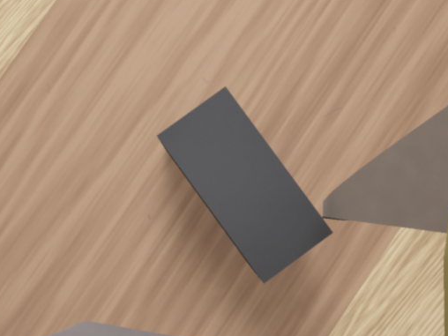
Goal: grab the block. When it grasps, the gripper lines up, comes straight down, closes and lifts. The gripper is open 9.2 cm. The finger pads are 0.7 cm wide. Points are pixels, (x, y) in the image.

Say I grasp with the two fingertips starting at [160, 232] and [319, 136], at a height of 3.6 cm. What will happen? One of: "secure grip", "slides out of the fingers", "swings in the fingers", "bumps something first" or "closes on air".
secure grip
